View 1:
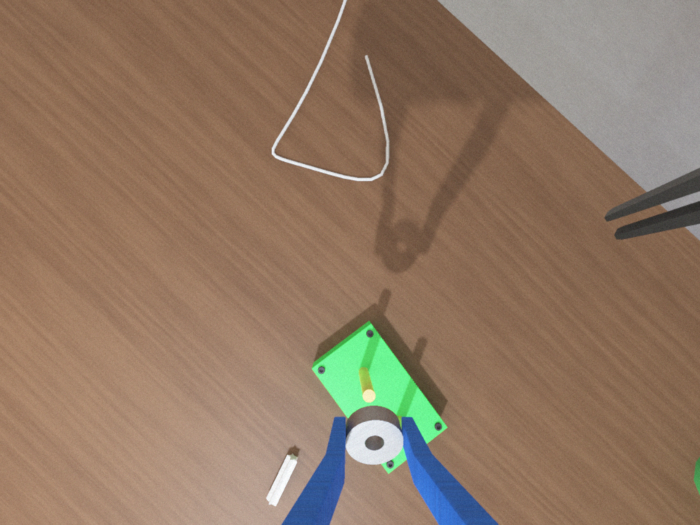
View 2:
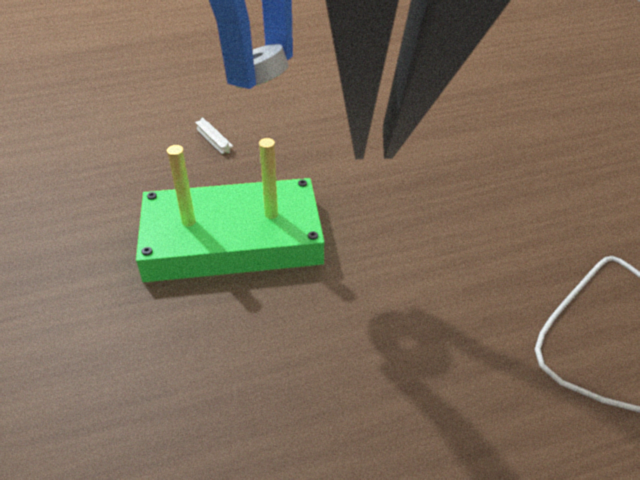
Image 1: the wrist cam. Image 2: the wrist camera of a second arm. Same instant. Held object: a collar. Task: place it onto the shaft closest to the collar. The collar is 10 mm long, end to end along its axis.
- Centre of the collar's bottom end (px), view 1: (372, 426)
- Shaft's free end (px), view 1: (369, 395)
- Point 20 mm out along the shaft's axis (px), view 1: (372, 409)
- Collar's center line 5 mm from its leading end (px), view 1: (373, 435)
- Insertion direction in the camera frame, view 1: [-0.03, 0.05, 1.00]
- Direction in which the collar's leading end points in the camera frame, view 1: [-0.02, -0.32, 0.95]
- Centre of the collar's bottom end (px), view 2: (261, 75)
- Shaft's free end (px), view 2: (266, 142)
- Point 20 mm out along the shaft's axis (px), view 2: (264, 108)
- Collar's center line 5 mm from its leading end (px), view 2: (257, 65)
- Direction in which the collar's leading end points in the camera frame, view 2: [0.32, 0.80, 0.51]
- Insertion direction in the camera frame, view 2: [0.00, 0.73, 0.69]
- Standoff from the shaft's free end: 37.1 mm
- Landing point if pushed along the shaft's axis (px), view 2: (265, 140)
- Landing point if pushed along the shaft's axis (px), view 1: (366, 398)
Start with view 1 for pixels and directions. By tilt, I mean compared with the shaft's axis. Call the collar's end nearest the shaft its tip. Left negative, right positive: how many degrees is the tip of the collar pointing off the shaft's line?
5°
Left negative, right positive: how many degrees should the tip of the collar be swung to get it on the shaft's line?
-5°
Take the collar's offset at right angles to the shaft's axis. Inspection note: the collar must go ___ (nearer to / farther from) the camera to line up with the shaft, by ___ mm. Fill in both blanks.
Nearer to, 1.0 mm
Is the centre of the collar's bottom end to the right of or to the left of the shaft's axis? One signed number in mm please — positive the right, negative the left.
-1.7
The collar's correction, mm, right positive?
1.7 mm
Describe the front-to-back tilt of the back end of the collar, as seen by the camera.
Leaning away from the camera
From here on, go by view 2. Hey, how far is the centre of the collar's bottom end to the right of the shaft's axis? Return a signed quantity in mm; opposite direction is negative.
-0.3
